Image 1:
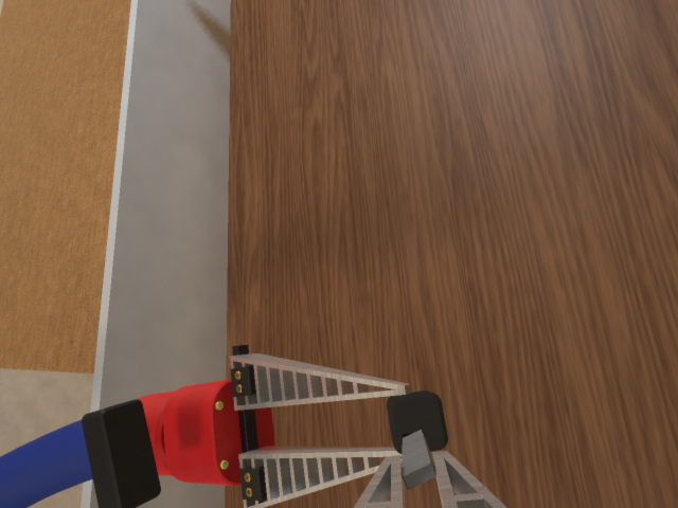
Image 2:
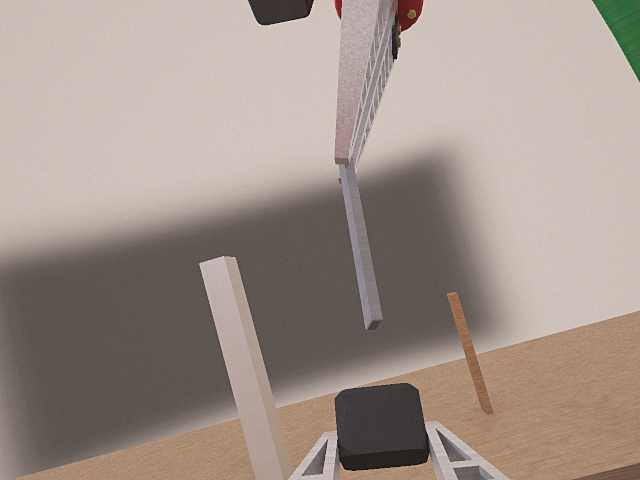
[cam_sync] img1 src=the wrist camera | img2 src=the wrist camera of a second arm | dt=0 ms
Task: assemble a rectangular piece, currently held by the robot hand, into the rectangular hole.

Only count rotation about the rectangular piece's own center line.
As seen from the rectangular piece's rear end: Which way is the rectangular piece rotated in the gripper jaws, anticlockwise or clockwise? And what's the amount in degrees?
18° anticlockwise
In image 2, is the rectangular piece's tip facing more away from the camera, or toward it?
Toward
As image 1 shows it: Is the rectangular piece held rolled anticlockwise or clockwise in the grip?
Anticlockwise
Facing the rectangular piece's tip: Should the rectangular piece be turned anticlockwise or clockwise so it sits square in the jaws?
Anticlockwise
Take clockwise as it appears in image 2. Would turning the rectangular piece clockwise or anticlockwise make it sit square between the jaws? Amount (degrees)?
18° anticlockwise
